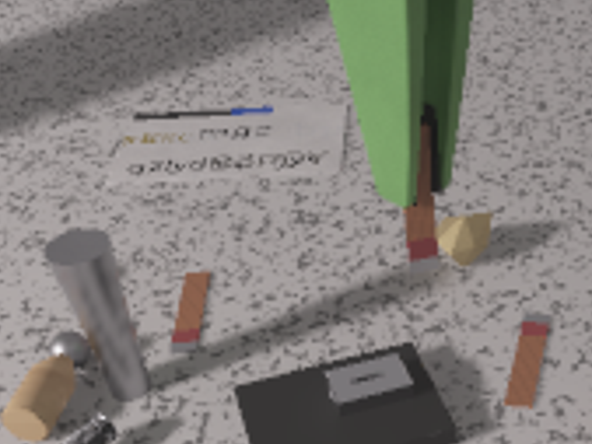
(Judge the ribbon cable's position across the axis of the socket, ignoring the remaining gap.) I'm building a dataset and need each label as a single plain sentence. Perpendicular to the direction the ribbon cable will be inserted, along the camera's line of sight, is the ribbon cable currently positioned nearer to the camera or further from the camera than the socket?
It is positioned further from the camera.
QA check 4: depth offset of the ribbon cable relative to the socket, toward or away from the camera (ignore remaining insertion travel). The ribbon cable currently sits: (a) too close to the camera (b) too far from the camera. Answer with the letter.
b
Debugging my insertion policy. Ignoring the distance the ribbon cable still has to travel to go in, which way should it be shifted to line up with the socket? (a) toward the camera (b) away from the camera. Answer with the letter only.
a
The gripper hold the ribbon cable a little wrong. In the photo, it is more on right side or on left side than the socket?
Right side
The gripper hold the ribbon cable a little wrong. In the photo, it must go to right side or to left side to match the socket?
Left side
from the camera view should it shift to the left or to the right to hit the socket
to the left
